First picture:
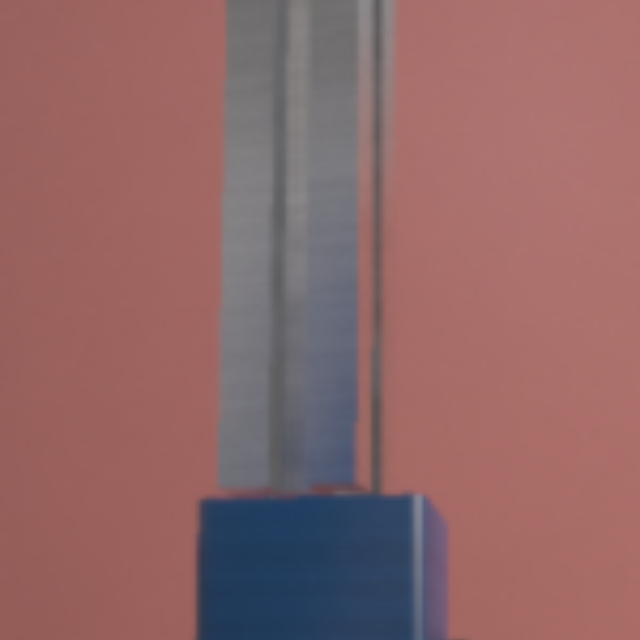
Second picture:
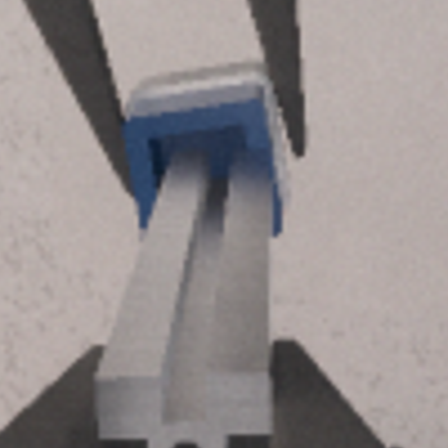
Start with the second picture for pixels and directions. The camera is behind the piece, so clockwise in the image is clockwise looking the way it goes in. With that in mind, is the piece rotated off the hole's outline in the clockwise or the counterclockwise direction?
It's rotated off in the clockwise direction.
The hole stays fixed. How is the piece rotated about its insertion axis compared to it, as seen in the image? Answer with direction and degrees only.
clockwise 7 degrees
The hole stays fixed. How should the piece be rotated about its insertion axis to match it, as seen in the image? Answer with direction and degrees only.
counterclockwise 7 degrees
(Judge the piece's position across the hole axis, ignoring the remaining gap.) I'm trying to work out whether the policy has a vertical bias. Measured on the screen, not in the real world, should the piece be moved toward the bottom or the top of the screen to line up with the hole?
Top
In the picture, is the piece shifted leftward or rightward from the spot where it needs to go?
It's shifted rightward.
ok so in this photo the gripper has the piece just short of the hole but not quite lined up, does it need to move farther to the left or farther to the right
farther to the left
